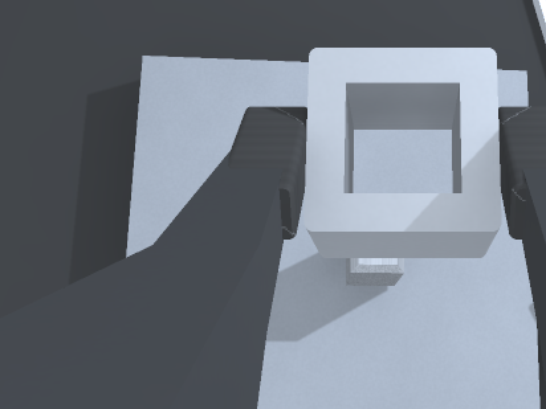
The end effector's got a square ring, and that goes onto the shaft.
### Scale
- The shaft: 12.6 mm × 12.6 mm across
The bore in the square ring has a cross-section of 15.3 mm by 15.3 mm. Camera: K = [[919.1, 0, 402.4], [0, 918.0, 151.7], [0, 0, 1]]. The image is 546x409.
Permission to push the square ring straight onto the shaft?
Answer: No. Swing the square ring's top 6° right, pivoting on its bottom. Move the square ring 2 mm right and 2 mm up in the image. Then slide it straight on.

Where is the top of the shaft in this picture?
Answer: (378, 245)

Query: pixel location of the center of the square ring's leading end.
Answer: (402, 176)

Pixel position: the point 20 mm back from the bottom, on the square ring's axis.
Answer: (402, 140)

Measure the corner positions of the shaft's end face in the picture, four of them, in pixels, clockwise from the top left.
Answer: (358, 225), (397, 226), (397, 264), (358, 264)

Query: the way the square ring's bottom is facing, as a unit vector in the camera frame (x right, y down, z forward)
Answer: [0.00, 0.27, 0.96]

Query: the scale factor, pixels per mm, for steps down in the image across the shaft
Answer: 4.2

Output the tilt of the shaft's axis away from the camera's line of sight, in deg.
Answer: 11°

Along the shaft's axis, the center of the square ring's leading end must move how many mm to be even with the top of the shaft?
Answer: Can't tell exactly when looking along the axis: probably 64 to 87 mm. A look from the side would settle it.

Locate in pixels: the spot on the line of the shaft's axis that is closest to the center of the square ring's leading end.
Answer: (418, 161)

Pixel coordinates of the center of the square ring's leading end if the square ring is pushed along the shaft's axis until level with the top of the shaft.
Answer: (367, 255)
